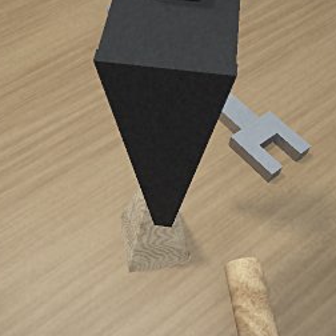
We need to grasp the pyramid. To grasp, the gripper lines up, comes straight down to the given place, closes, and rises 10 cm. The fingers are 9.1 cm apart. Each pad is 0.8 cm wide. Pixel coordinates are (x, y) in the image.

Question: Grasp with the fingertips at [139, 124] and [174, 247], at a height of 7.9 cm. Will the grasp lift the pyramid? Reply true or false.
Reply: true
